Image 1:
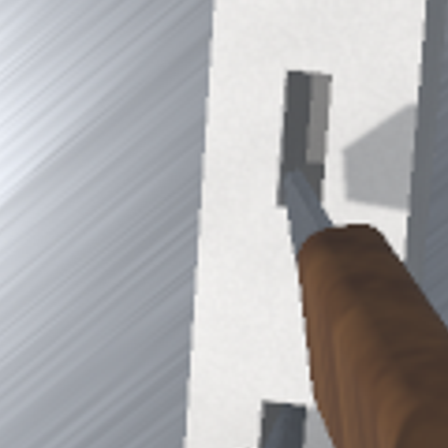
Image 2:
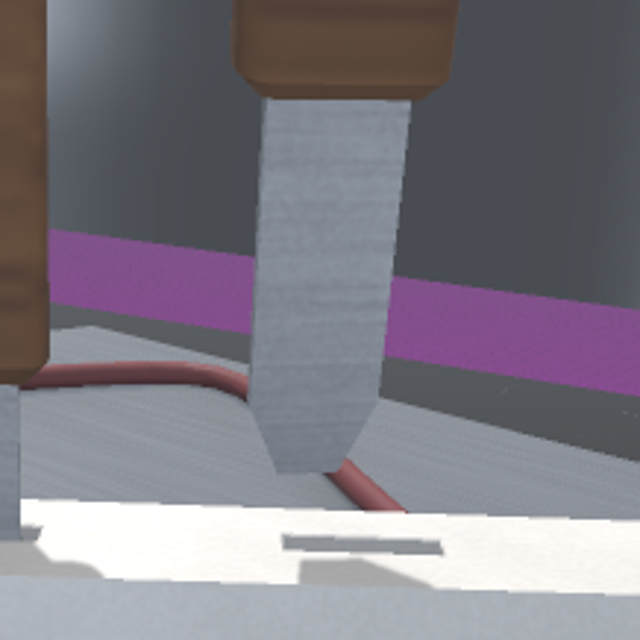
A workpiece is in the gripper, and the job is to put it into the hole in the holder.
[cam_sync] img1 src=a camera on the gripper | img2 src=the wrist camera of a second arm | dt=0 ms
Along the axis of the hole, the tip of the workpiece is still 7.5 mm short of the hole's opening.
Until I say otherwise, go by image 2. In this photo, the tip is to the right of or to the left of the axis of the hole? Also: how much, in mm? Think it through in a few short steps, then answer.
Tip at (307, 471), hole at (363, 544)
Gap along the axis ≈ 7.5 mm
Pushed straight in, it lands at (303, 542)
Its miss has a component of 60.0 px to the left
Scale that way ≈ 9.8 px/mm
Offset = 60.0 / 9.8 = 6.1 mm
So: 6.1 mm left
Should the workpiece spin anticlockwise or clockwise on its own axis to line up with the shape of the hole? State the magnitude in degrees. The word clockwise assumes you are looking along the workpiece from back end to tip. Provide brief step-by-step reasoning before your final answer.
Across its tip, its midline runs from (277, 472) to (336, 469)
Matched to the hole, that would run from (276, 469) to (337, 472)
So it's rolled about 11° anticlockwise
So: 11 degrees clockwise
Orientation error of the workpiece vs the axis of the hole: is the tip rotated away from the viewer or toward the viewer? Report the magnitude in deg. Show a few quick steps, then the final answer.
If it were straight, the workpiece would be seen about 75° from end-on
It's seen about 58° from end-on
Its back end leans 75 - 58 = 17° toward the viewer, so its tip points away from the viewer
So: 17 degrees away
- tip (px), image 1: (290, 207)
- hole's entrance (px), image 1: (304, 141)
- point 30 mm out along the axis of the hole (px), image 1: (260, 205)
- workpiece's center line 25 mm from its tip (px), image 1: (324, 272)
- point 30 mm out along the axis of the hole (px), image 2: (382, 246)
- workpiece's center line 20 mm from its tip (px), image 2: (322, 288)
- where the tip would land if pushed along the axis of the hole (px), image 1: (300, 191)
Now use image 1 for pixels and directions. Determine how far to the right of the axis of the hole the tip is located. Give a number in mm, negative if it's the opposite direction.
-0.6
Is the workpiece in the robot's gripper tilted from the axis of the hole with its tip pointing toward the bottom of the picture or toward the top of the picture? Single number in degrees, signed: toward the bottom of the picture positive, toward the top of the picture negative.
-1
